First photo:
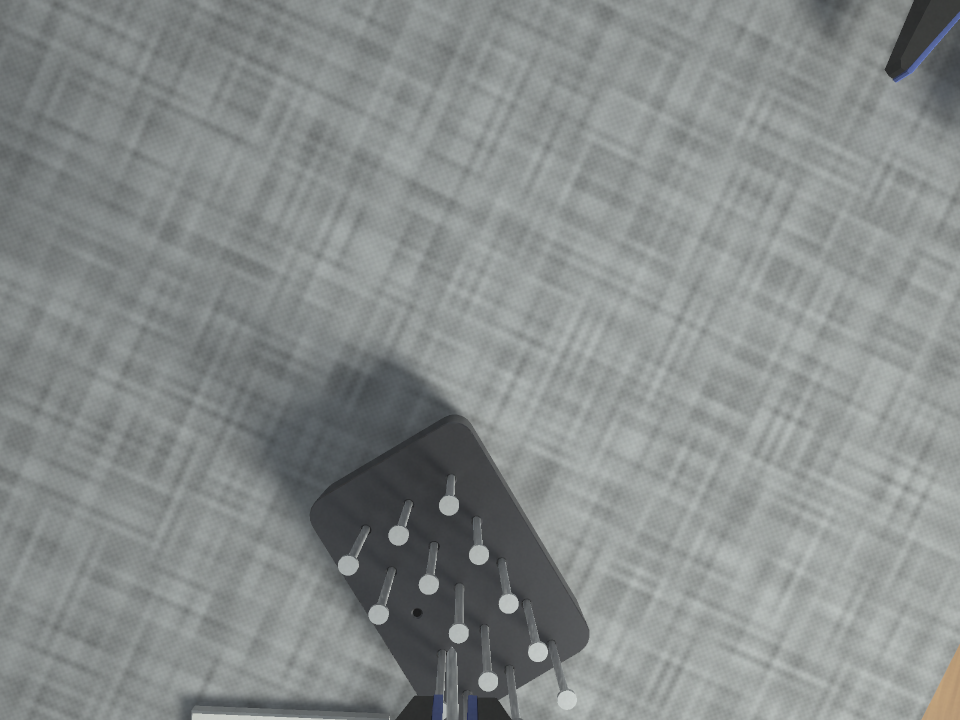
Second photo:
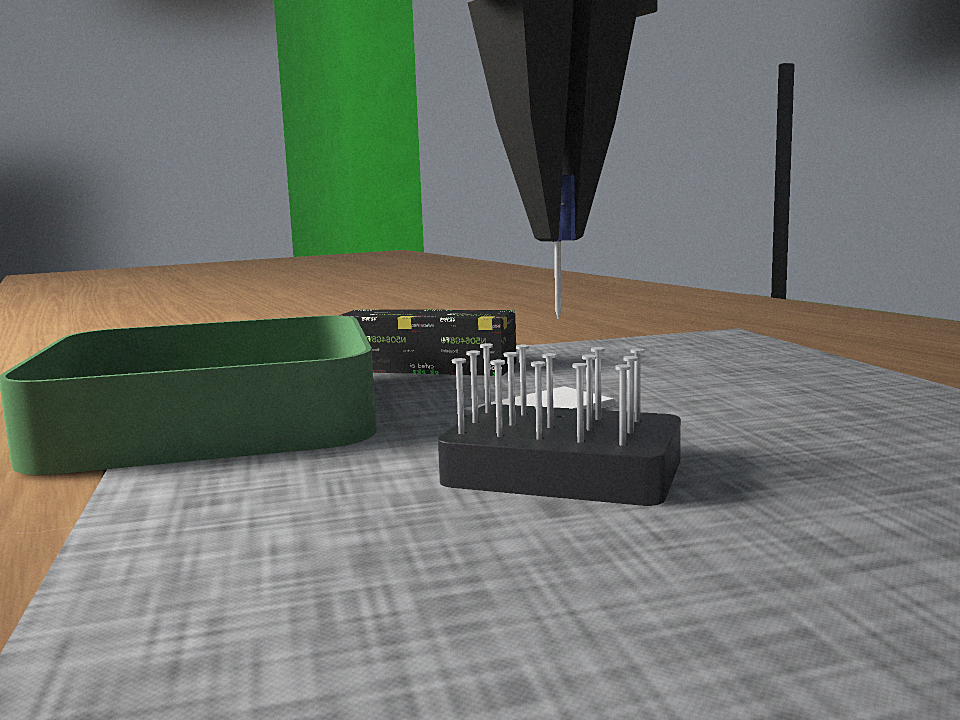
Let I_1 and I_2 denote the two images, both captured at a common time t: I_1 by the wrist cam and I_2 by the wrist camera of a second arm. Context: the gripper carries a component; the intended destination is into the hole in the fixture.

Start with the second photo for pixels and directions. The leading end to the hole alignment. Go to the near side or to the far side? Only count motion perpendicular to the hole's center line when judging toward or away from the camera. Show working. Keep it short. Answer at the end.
The second photo: leading end at [558, 319], hole at [560, 416]
The first photo: leading end at [451, 647], hole at [416, 613]
Let g be the gap along the axis, d the offset away from the second photo's camera, and s the offset to the right in the second photo
s ≈ -0.3 mm
In the second photo it looks 37.0 mm out along the axis: 0.96 g + 0.27 d = 37.0
In the first photo it looks 6.4 mm out along the axis: 0.43 g + 0.74 d - 0.52 s = 6.4
Solving: g = 43.2 mm, d = -16.7 mm
Final answer: Far side
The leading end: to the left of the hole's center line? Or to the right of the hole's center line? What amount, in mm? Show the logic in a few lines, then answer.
Leading end at [558, 319], hole at [560, 416]
Gap along the axis ≈ 43.1 mm
Pushed straight in, it lands at [560, 427]
Its miss has a component of 0.7 px left
Scale that way ≈ 2.5 px/mm
Offset = 0.7 / 2.5 = 0.3 mm
Final answer: 0.3 mm left
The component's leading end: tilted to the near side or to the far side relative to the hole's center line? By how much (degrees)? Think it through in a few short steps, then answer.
If it were straight, the component would be seen about 81° from end-on
It's seen about 79° from end-on
Its rear end leans 81 - 79 = 2° to the near side, so its leading end points to the far side
Final answer: 2° to the far side
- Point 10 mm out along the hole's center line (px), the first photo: [414, 628]
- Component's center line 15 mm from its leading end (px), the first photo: [452, 679]
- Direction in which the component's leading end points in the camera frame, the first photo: [-0.05, -0.01, 1.00]
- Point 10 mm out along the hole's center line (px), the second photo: [560, 392]
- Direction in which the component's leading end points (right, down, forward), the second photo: [0.03, 0.97, 0.23]
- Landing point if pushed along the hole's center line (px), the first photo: [454, 576]
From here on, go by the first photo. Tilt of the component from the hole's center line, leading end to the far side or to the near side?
Far side
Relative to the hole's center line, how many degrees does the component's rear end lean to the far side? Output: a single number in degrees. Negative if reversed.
-2
